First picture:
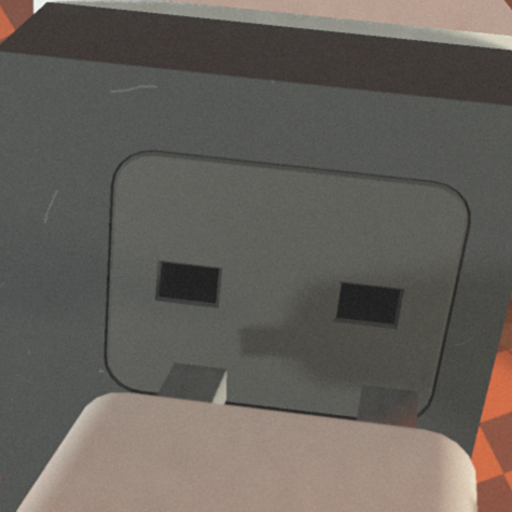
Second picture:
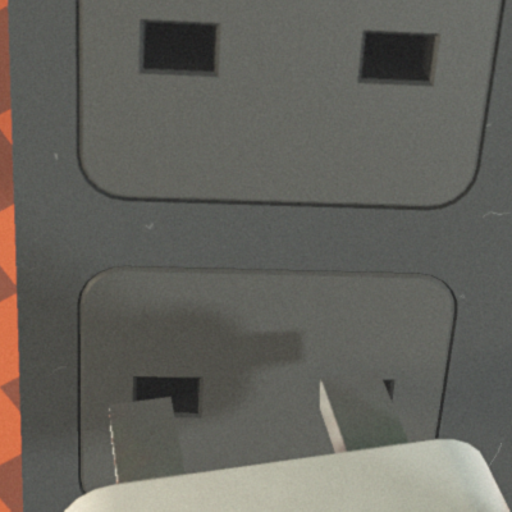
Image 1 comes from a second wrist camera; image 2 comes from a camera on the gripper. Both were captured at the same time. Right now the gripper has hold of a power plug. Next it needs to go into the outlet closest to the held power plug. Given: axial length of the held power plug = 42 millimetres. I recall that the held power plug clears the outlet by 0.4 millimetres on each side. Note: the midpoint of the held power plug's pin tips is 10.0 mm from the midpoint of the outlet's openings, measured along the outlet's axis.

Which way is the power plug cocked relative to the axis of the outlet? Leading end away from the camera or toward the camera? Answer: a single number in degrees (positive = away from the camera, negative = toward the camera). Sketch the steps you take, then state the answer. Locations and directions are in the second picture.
If it were straight, the power plug would be seen about 35° from end-on
It's seen about 40° from end-on
Its rear end leans 40 - 35 = 5° away from the camera, so its leading end points toward the camera
Answer: -5

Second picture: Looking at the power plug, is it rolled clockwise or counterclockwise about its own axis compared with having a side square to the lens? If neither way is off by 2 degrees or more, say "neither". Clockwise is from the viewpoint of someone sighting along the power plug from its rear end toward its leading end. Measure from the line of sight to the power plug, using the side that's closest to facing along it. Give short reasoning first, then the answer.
Across its leading end, its midline runs from [109, 416] to [376, 382]
Square to the camera, that would run from [113, 436] to [375, 362]
So it's rolled about 11° clockwise
Answer: clockwise

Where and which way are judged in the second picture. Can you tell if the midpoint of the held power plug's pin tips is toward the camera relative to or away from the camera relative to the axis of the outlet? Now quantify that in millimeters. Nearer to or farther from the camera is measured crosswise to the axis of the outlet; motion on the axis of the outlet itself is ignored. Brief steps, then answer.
The second picture: leading end at [245, 399], outlet at [264, 398]
The first picture: leading end at [293, 390], outlet at [277, 295]
Let g be the gap along the axis, d the offset away from the second picture's camera, and s the offset to the right in the second picture
s ≈ -2.0 mm
In the second picture it looks -0.1 mm out along the axis: 0.58 g + 0.82 d + 0.01 s = -0.1
In the first picture it looks 10.9 mm out along the axis: 0.47 g - 0.88 d + 0.08 s = 10.9
Solving: g = 10.0 mm, d = -7.2 mm
Answer: 7.2 mm toward

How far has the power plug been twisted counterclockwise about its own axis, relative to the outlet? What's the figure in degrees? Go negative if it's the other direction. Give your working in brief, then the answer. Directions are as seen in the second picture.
Across its leading end, its midline runs from [109, 416] to [376, 382]
Matched to the outlet, that would run from [109, 408] to [375, 390]
So it's rolled about 4° counterclockwise
Answer: 4

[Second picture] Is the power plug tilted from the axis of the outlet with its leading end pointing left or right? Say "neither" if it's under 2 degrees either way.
left

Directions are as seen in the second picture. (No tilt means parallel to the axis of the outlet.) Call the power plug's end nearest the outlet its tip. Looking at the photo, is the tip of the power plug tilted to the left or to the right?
To the left.

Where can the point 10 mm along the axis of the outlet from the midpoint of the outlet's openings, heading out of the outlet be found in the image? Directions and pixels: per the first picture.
[274, 336]

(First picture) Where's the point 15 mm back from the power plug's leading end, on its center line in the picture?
[273, 459]

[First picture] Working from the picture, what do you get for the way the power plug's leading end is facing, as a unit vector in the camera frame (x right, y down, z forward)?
[0.22, -0.36, 0.91]

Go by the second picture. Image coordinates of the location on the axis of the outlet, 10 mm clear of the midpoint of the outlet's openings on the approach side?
[269, 452]

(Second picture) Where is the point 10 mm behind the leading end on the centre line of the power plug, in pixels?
[263, 463]

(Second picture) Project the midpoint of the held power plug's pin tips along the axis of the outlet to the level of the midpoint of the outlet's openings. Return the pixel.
[241, 347]

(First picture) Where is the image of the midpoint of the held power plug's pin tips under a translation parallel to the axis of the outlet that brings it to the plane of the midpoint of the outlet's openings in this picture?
[295, 345]

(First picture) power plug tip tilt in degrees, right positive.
7
